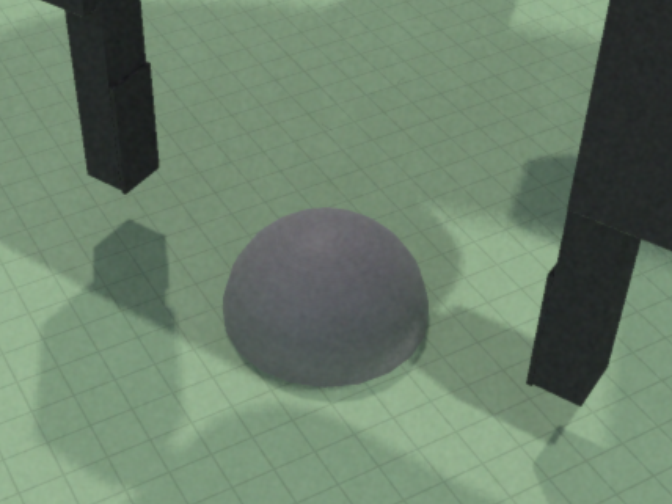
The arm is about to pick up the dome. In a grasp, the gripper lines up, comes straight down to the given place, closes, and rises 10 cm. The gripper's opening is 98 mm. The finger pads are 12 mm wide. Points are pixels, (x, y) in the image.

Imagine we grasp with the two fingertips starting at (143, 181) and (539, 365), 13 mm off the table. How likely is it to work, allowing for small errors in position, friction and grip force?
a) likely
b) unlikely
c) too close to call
c
